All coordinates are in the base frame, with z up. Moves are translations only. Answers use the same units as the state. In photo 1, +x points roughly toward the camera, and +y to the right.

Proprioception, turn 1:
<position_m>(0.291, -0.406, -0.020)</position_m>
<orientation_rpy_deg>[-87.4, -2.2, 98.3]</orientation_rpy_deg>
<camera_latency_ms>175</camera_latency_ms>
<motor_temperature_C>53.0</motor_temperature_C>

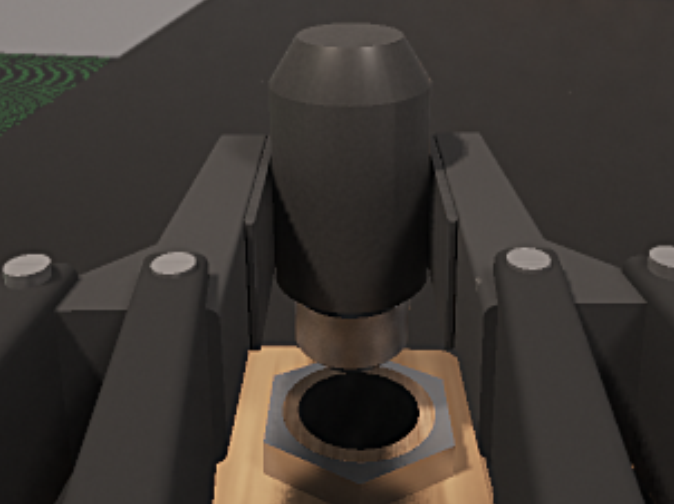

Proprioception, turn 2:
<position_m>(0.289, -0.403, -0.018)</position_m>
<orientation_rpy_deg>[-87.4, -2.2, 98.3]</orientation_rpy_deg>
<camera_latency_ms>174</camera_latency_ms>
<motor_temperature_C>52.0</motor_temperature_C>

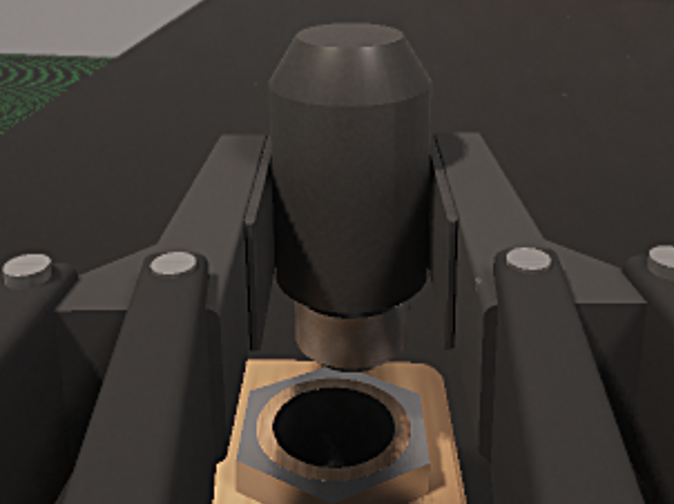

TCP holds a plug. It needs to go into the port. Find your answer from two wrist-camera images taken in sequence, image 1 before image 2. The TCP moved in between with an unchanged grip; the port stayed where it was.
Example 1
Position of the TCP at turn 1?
(0.291, -0.406, -0.020)

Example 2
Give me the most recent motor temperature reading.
52.0 C
